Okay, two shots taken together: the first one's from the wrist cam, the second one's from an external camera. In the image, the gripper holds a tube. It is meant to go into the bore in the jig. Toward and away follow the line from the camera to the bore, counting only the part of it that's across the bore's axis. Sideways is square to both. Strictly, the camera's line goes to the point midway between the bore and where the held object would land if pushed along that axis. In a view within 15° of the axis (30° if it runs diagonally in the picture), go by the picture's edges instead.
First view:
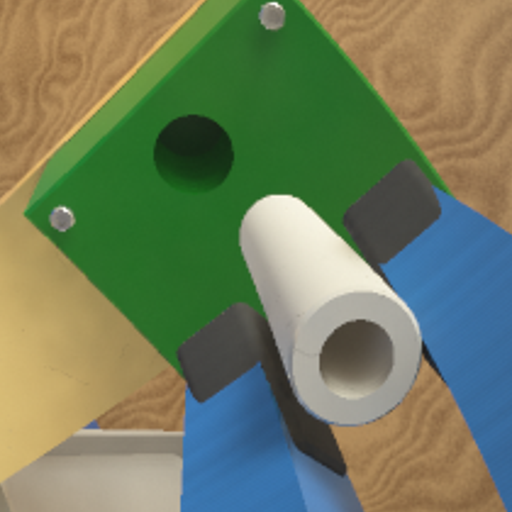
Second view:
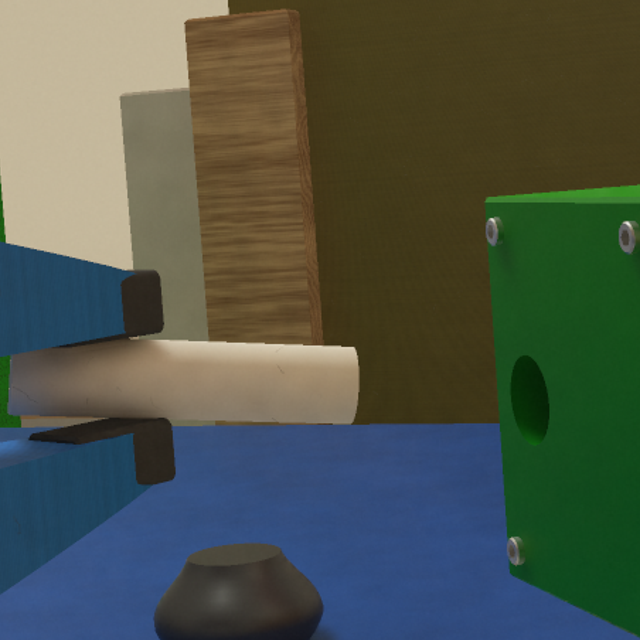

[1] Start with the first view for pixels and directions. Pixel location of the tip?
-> [279, 236]

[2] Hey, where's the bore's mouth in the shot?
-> [193, 155]

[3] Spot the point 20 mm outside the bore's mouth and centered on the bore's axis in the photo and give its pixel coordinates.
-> [198, 192]

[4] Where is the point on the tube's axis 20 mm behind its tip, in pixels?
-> [302, 270]

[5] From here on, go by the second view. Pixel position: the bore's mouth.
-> [529, 400]

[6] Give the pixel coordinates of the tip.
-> [351, 385]

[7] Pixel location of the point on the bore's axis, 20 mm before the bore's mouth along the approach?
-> [413, 415]

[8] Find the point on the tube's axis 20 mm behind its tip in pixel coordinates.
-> [216, 381]

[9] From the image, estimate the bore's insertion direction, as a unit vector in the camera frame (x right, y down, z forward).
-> [0.93, -0.09, 0.36]

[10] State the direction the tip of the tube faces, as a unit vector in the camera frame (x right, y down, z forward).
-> [0.97, 0.05, 0.23]

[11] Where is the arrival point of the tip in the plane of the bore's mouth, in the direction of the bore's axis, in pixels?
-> [550, 361]

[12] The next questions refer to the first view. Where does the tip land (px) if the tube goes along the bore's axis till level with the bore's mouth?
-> [255, 165]

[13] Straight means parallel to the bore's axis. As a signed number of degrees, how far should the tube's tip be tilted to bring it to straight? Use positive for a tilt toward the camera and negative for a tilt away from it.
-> +11°

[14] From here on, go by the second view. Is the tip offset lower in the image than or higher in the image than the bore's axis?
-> Higher

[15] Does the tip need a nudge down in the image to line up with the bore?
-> Yes
